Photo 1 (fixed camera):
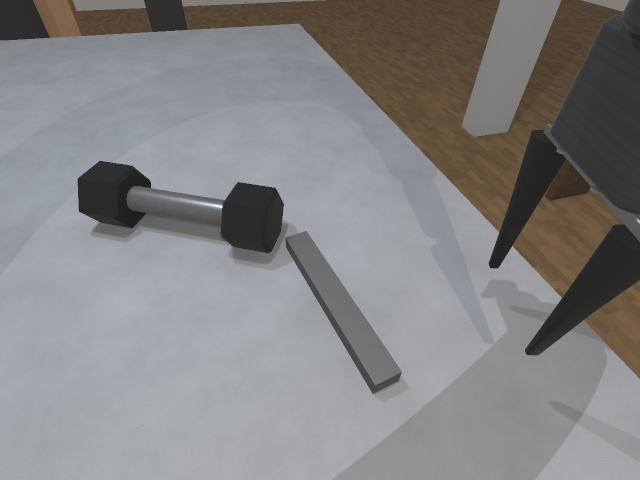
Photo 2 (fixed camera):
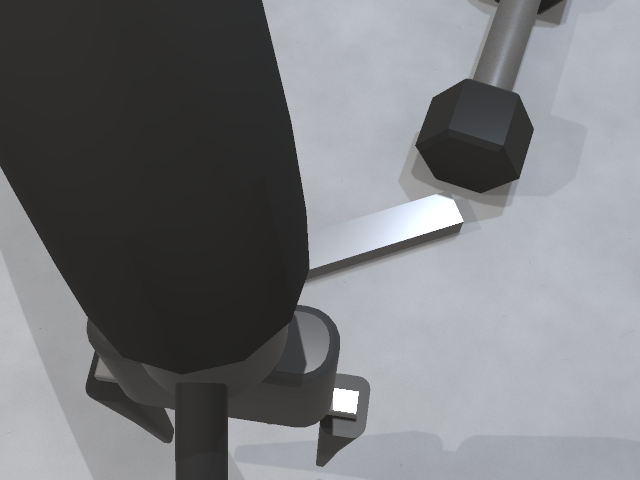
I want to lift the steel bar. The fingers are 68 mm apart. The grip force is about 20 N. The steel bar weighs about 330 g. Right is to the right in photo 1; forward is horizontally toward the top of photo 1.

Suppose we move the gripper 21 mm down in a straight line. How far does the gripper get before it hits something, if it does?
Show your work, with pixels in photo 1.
Path of the gripper's tip: [510, 305] to [499, 322]
Height above the table: 38 mm to 17 mm
Nothing is in the way.
Answer: All the way
